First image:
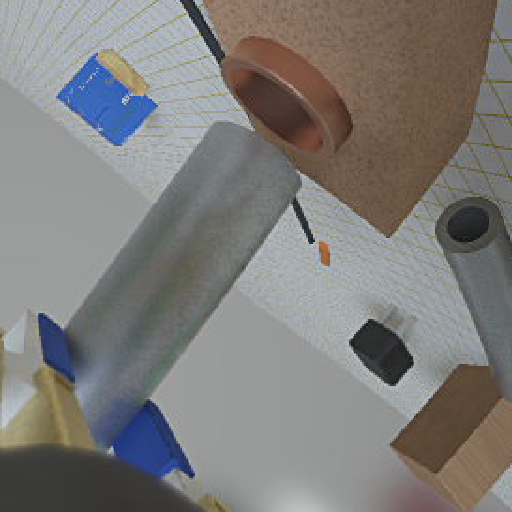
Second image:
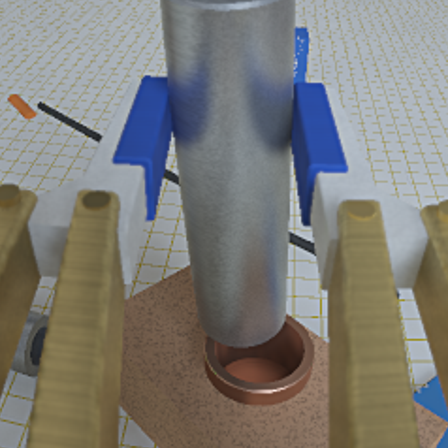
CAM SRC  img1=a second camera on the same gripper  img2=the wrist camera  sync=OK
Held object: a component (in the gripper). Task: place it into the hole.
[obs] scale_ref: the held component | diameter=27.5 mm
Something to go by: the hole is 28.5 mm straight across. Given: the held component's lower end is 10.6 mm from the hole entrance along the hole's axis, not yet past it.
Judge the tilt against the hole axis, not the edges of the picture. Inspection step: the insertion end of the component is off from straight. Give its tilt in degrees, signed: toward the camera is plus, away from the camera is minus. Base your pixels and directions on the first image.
-4°
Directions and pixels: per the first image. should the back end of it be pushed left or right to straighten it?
left
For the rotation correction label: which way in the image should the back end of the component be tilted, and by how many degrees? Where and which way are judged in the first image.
Left, 5°
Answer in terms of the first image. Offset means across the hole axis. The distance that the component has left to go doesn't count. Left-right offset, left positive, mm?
-4 mm
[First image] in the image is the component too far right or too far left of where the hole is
too far right
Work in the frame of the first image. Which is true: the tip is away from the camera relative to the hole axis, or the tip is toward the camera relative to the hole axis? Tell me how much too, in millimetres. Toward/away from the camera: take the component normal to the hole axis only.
Away, 8 mm
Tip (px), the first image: [256, 156]
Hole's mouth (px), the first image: [275, 110]
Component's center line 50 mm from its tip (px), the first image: [144, 312]
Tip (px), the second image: [241, 311]
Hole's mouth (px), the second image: [259, 347]
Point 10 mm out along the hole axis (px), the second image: [261, 327]
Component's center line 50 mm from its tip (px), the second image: [235, 193]
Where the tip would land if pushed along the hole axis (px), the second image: [240, 332]
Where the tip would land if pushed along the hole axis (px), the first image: [280, 128]
